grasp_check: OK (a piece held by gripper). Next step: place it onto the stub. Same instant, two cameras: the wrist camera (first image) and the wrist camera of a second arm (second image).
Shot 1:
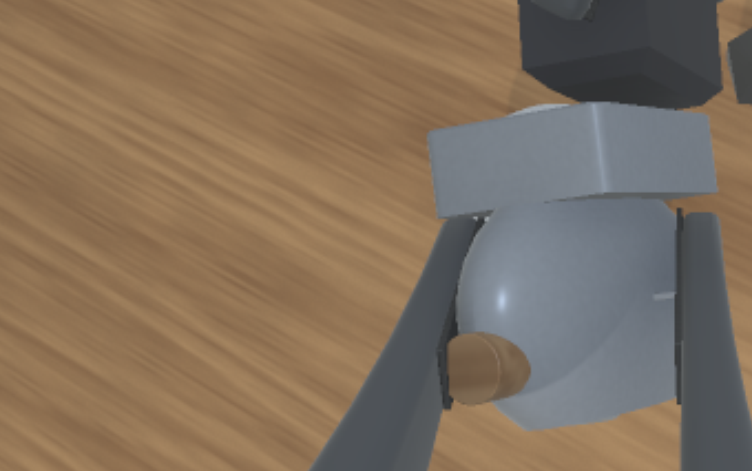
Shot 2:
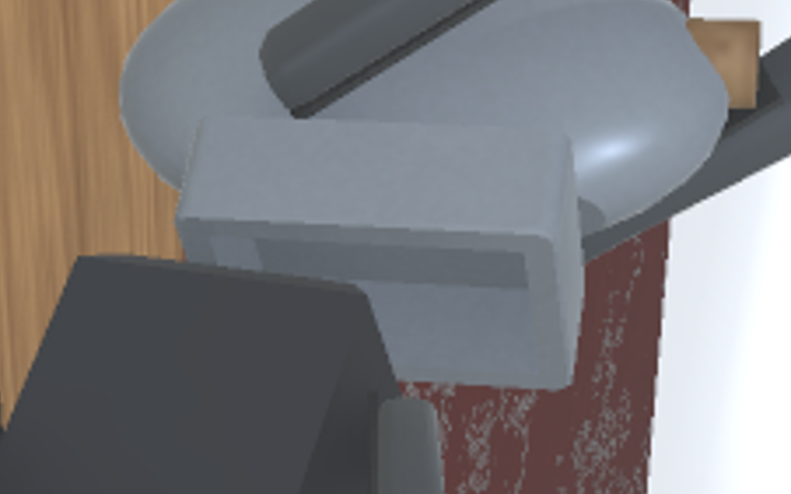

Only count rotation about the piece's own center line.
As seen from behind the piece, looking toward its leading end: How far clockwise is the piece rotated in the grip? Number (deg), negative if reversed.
-24
